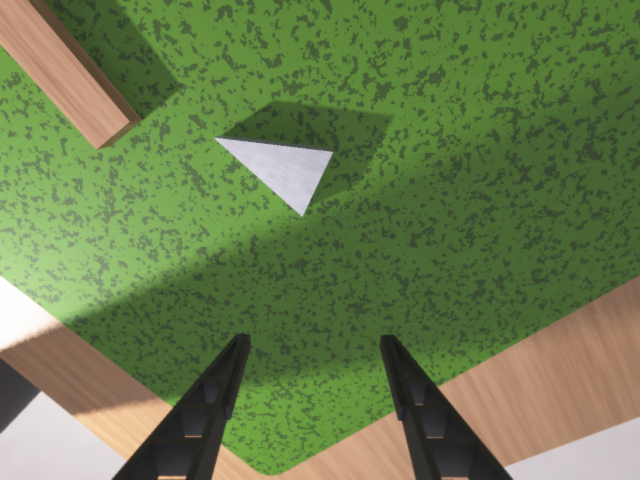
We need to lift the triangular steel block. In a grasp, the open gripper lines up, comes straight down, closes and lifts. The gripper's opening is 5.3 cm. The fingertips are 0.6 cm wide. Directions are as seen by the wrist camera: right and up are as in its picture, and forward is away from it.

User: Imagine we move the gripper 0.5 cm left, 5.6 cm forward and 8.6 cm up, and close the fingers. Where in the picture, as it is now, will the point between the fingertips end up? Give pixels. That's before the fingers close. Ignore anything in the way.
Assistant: (307, 162)

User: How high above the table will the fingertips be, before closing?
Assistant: 0.8 cm

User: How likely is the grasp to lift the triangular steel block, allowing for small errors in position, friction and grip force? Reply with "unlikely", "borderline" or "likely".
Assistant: unlikely

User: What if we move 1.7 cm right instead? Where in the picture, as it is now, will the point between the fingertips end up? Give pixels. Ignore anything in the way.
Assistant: (356, 340)

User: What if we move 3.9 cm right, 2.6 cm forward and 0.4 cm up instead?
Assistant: (397, 315)
